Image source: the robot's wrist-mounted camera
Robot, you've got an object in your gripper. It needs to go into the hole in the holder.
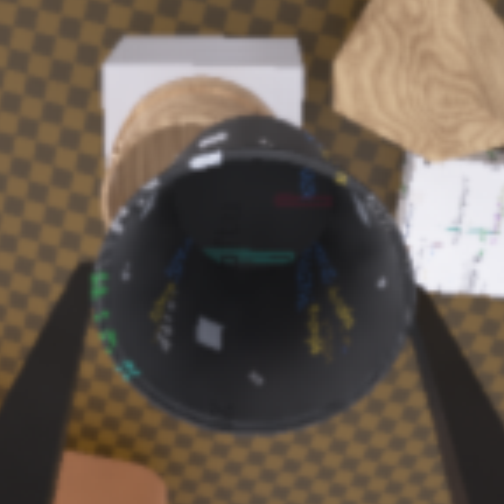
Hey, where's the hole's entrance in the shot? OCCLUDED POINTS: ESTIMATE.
(193, 206)

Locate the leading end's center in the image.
(254, 194)

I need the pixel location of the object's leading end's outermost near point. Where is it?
(264, 115)

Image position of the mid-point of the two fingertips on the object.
(251, 279)

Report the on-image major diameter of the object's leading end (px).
166 px

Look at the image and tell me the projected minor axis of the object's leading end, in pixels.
154 px

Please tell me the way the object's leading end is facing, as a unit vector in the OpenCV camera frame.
[0.08, -0.38, 0.92]

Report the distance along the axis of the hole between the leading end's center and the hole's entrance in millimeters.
Hard to tell at this size: about 0 to 25 mm. A closer look would settle it.

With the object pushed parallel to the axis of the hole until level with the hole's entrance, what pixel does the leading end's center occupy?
(254, 179)

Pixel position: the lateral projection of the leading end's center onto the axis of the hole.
(190, 222)

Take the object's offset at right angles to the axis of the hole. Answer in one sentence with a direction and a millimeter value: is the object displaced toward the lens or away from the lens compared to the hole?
It is displaced 10 mm toward the lens.

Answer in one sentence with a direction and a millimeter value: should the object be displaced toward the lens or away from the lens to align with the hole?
It should be displaced 10 mm away from the lens.

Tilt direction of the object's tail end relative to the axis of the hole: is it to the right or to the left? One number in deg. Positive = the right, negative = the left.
0

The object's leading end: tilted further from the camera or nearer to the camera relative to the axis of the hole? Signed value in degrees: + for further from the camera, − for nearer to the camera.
1

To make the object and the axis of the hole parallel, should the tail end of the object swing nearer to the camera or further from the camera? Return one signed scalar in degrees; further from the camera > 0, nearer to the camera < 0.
1

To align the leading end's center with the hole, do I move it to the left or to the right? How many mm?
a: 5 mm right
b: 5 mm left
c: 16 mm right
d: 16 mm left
d

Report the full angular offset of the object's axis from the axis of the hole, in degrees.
1 degree
